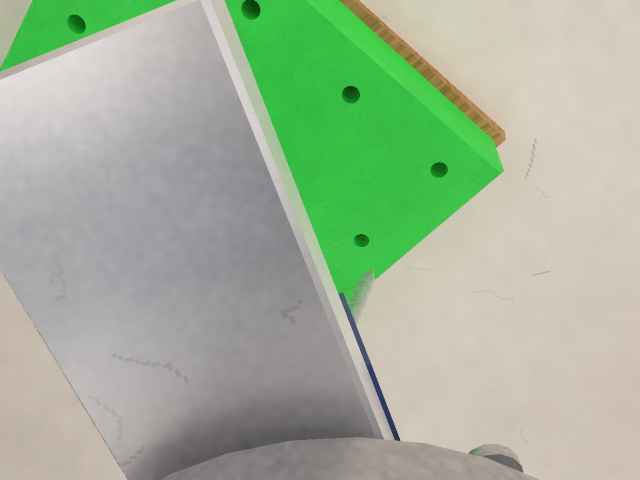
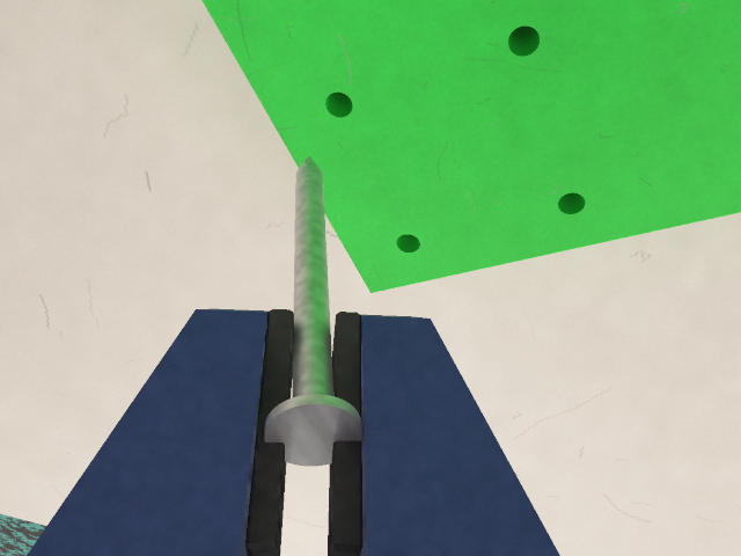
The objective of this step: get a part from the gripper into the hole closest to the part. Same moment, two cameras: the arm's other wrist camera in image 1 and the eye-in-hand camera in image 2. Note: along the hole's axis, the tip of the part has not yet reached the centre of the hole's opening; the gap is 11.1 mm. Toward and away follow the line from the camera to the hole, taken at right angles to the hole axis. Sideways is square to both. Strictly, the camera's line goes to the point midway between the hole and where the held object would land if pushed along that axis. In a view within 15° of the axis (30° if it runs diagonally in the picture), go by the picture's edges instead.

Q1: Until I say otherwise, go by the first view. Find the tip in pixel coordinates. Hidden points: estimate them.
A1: [371, 269]

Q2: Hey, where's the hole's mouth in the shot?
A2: [361, 240]

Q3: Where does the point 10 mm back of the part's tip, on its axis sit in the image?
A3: [363, 288]

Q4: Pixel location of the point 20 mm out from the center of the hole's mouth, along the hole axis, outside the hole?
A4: [357, 288]

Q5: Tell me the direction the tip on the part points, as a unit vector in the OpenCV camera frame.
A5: [0.27, -0.38, 0.89]

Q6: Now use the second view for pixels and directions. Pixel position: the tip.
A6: [308, 157]

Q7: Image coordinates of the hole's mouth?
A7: [339, 105]

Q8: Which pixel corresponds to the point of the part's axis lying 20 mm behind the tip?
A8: [310, 239]

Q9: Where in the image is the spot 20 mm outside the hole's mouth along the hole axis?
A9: [309, 180]

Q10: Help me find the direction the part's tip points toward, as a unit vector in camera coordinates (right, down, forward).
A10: [-0.09, -0.61, 0.79]

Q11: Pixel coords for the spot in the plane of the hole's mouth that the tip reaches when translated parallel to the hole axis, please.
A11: [325, 118]

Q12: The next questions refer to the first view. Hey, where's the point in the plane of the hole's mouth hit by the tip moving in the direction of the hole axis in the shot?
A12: [373, 244]

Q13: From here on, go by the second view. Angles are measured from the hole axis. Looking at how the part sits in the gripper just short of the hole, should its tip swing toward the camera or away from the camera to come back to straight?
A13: Its tip should swing 9° toward the camera.

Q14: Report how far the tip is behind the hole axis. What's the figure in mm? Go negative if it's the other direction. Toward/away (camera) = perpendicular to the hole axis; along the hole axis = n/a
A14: 3.0

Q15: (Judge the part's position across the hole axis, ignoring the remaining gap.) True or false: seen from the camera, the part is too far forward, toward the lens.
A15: False

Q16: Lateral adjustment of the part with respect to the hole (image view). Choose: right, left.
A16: Right

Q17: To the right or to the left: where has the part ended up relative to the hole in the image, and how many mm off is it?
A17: To the left, 1.2 mm

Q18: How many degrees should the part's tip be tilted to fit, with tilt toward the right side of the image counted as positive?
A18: 11°

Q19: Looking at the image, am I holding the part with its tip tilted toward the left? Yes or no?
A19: Yes
